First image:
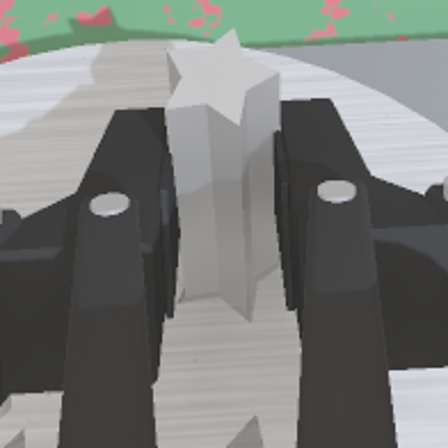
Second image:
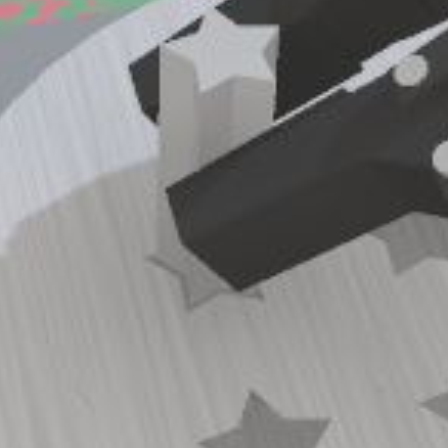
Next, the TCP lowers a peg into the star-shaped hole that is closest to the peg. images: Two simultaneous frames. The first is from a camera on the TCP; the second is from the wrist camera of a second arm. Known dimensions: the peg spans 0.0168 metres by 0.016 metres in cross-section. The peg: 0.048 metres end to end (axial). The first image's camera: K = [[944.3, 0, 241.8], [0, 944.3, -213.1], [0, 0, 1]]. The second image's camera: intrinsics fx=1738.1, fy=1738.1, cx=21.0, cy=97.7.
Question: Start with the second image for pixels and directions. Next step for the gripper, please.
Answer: It's lined up and straight, so push it straight in.
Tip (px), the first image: (228, 262)
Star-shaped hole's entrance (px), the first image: (228, 263)
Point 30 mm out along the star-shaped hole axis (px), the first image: (221, 153)
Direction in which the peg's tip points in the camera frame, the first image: [0.03, 0.83, 0.56]
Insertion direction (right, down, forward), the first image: [0.03, 0.83, 0.56]
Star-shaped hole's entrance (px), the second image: (211, 263)
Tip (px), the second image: (212, 262)
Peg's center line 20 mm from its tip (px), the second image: (217, 180)
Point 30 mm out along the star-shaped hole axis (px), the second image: (218, 137)
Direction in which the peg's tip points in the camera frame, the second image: [0.04, 0.67, 0.74]
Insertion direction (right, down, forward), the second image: [0.05, 0.67, 0.74]
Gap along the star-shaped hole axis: 0 mm
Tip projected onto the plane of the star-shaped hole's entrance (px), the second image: (212, 263)
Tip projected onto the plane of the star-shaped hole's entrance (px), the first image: (228, 263)
